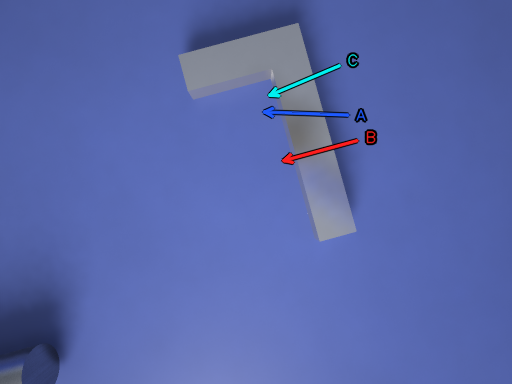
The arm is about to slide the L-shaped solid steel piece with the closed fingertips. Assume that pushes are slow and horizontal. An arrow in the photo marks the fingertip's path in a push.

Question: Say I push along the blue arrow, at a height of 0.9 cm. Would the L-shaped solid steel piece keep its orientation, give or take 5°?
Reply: Yes.
